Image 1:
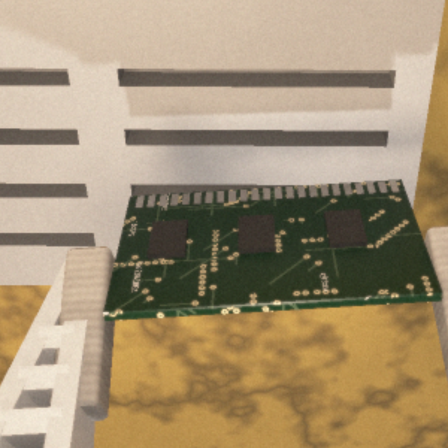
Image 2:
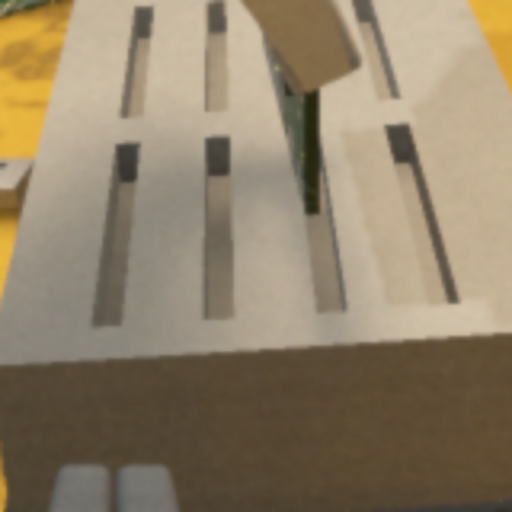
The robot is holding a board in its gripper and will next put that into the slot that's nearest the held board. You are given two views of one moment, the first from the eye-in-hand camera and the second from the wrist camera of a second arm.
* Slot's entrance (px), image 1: (256, 138)
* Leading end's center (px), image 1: (265, 191)
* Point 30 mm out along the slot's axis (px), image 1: (254, 237)
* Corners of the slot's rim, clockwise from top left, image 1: (124, 129), (388, 130), (386, 146), (125, 145)
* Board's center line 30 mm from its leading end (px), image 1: (272, 305)
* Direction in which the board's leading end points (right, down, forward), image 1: [-0.02, -0.53, 0.85]
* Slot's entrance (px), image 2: (318, 210)
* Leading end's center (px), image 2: (288, 121)
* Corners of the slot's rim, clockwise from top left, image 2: (294, 130), (319, 129), (347, 311), (316, 313)
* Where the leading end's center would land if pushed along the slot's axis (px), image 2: (294, 218)
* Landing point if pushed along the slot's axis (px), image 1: (265, 152)
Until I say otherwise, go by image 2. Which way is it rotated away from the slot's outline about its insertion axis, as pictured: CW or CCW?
CCW
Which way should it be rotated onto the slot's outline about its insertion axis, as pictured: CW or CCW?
CW
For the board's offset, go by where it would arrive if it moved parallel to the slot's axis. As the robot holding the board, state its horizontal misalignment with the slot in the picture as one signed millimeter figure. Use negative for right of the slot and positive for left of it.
+3.0 mm
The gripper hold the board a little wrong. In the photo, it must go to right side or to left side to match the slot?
Right side
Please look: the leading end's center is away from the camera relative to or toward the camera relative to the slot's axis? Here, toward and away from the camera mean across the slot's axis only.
Toward
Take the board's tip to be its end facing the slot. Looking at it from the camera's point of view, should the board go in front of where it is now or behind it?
behind
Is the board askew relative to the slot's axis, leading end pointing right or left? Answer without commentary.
Left
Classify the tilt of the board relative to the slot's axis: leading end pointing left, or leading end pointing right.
Left
